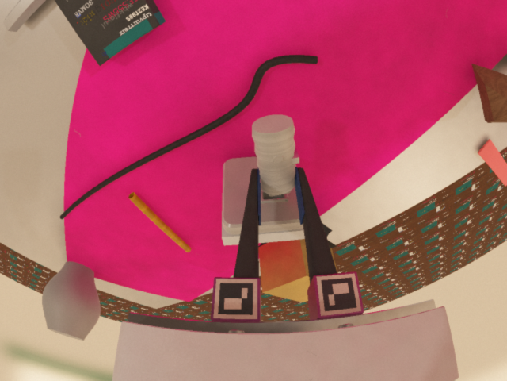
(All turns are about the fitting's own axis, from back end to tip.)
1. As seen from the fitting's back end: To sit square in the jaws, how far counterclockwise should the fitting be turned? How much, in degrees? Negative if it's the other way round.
-8
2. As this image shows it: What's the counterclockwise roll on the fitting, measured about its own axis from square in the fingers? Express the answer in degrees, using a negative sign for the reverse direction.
8
